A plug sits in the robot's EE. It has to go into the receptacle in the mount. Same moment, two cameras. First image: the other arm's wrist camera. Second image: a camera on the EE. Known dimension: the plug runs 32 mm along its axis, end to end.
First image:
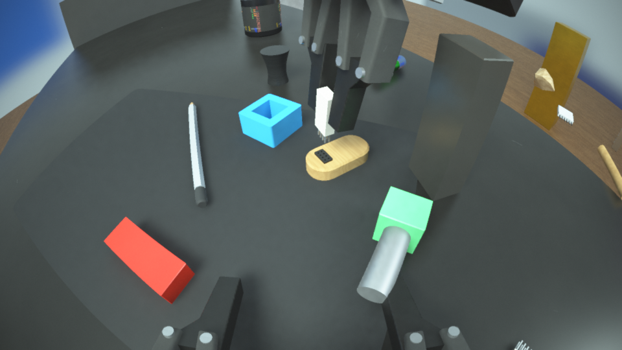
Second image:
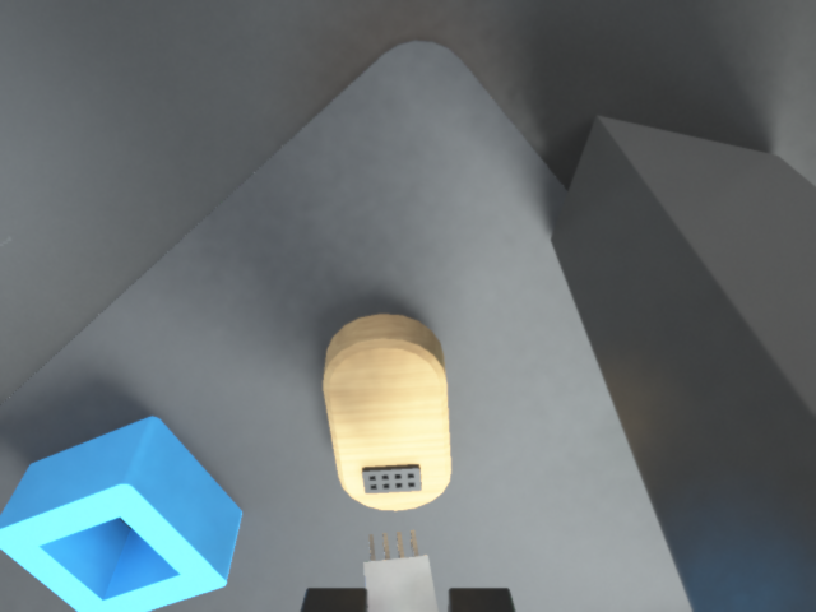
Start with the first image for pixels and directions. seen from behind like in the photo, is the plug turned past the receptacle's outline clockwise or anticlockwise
clockwise
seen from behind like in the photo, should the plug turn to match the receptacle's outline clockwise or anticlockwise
anticlockwise
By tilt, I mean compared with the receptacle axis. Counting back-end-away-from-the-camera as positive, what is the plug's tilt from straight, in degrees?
-6 degrees
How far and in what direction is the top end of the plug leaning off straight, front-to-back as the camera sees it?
6° toward the camera
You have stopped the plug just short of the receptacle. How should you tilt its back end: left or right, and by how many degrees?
Left, 4°
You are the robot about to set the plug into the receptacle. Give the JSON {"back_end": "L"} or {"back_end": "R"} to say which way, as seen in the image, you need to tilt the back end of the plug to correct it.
{"back_end": "L"}
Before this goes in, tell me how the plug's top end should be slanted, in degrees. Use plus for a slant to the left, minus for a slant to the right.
+4°
